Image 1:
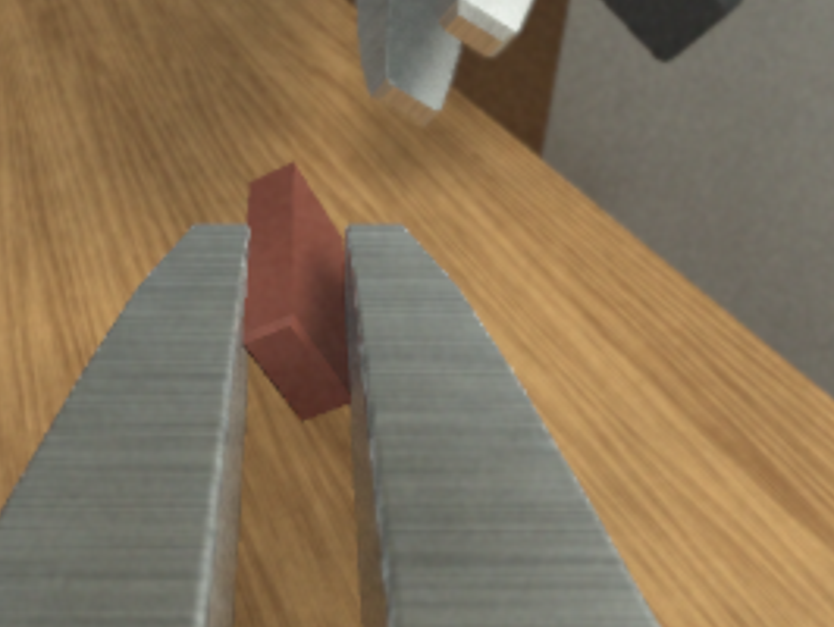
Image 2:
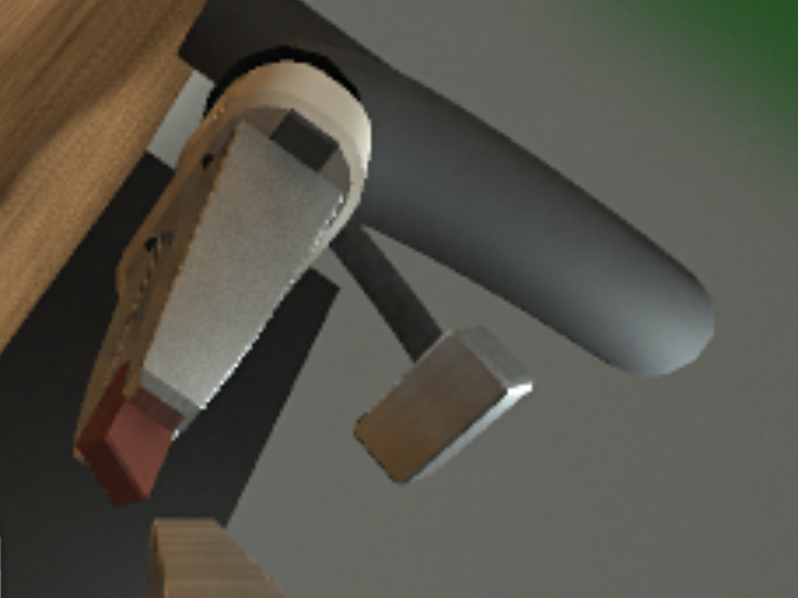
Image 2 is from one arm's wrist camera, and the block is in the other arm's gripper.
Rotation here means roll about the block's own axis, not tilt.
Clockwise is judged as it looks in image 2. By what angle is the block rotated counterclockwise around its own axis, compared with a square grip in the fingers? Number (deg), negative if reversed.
-28
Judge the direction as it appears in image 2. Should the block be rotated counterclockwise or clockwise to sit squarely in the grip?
counterclockwise
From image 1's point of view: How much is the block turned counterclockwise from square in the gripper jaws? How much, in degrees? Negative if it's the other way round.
+28
